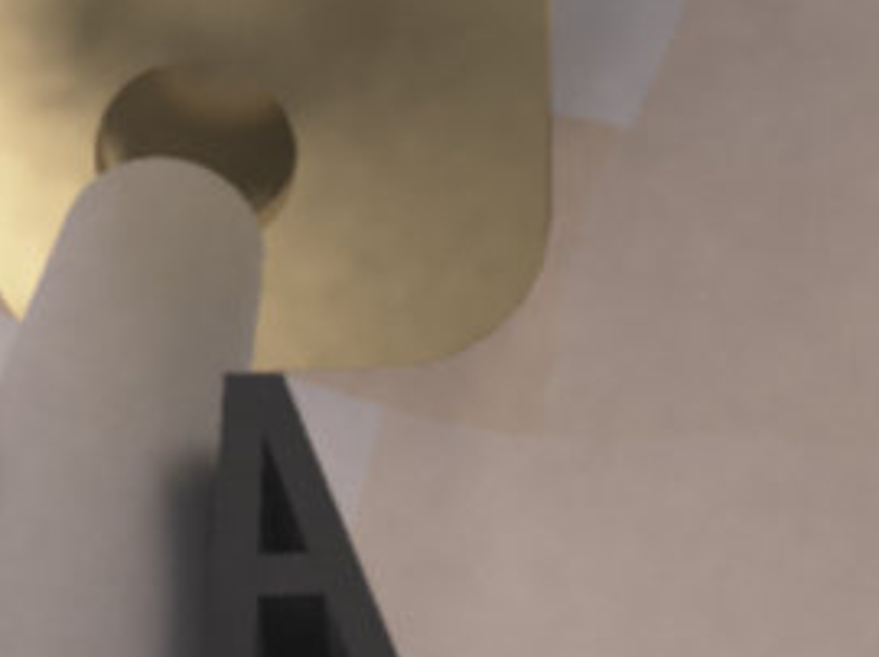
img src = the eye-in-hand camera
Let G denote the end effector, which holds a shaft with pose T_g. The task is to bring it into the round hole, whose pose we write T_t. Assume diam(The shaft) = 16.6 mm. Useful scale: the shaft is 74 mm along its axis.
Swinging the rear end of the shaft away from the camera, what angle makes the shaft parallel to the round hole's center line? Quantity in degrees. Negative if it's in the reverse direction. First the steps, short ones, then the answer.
Leading end at (163, 249)
50 mm back along its center line: (63, 623)
If it were straight, that would be at (62, 622)
The difference has a component of 0.9 px farther from the camera
At about 15.84 px/mm, that's 0.9 / 15.84 = 0.1 mm
Its rear end leans asin(0.1 / 50) = 0° that way
Answer: 0

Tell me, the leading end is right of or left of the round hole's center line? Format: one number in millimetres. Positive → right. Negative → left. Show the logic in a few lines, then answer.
Leading end at (163, 249), round hole at (195, 157)
Gap along the axis ≈ 20.7 mm
Pushed straight in, it lands at (187, 161)
Its miss has a component of 7.7 px left
Scale that way ≈ 10.83 px/mm
Offset = 7.7 / 10.83 = 0.7 mm
Answer: -0.7

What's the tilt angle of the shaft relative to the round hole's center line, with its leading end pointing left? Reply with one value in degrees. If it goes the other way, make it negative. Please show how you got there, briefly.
Leading end at (163, 249)
50 mm back along its center line: (63, 623)
If it were straight, that would be at (62, 622)
The difference has a component of 1.5 px right
At about 18.9 px/mm, that's 1.5 / 18.9 = 0.1 mm
Its rear end leans asin(0.1 / 50) = 0° that way
Answer: 0

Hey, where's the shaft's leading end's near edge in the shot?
(184, 168)

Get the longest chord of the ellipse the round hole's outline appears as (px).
204

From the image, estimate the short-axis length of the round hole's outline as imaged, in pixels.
189

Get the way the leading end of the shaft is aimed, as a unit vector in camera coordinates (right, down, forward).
[0.00, -0.33, 0.94]
